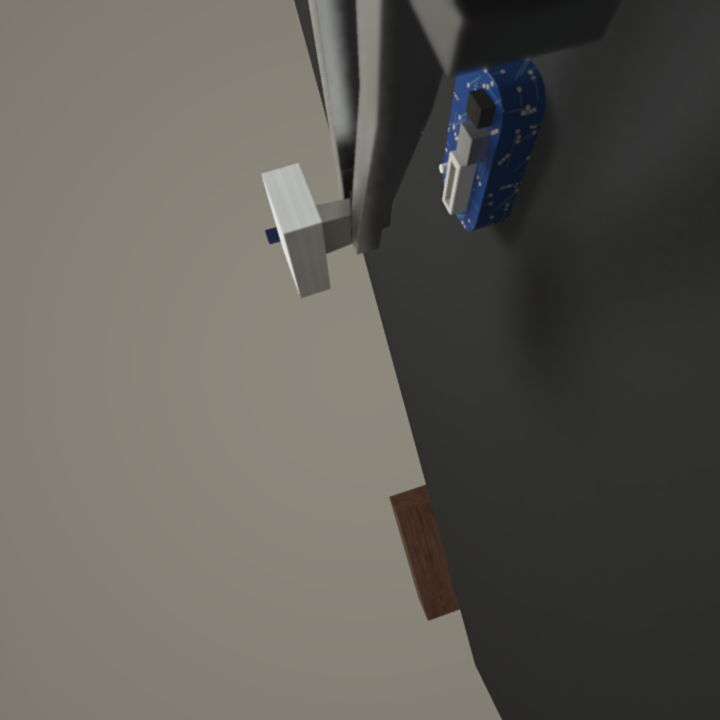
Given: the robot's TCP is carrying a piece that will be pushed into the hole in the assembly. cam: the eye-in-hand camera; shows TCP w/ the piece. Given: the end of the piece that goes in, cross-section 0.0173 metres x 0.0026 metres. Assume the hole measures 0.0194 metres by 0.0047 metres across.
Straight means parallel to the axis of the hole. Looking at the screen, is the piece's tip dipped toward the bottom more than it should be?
No
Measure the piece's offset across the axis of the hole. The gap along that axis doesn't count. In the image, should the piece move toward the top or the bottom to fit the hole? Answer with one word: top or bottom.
top
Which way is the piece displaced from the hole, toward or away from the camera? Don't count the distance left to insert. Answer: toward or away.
toward
